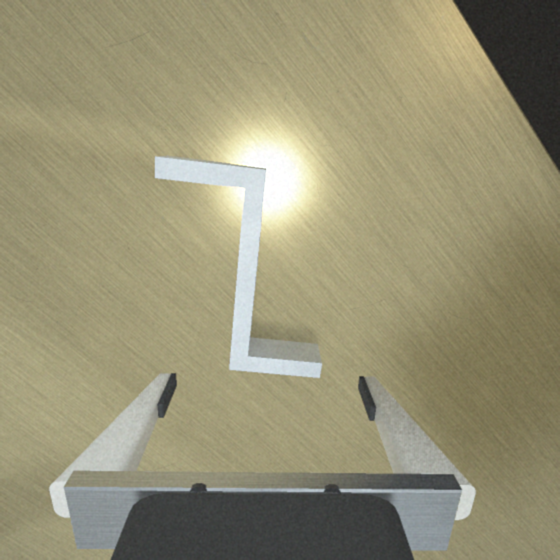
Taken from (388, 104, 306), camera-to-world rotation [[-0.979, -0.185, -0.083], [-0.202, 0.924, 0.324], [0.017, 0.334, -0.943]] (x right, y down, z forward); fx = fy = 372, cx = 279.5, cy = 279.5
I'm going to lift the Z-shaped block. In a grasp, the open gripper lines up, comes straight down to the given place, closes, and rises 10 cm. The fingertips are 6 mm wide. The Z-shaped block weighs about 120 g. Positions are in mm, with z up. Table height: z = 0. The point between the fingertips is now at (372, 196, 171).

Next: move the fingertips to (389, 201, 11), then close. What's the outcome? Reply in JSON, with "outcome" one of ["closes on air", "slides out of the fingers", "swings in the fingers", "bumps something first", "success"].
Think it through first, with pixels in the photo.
Open fingertips: (203, 268) and (295, 270)
Their height above the table: 11 mm
Way in: clear.
The fingers overlap it by 23 mm from their tips.
Width at the pads: 14 mm
Once gripped, the pads press on it about 5° from head-on.
Weight: about 120 g
Center of mass: (247, 272), 1 mm horizontally from the middle of where it's gripped
The pads can hold that.
Answer: {"outcome": "success"}
